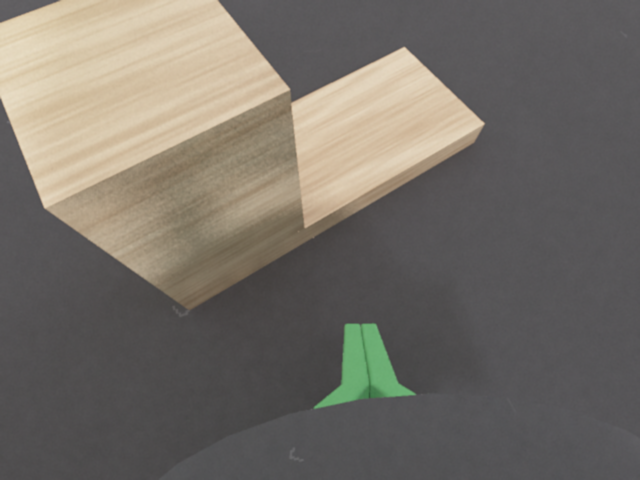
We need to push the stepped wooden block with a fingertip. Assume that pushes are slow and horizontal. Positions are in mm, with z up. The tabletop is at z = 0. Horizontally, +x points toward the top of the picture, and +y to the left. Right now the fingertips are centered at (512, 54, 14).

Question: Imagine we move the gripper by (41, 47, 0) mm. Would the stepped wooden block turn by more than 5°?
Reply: Yes
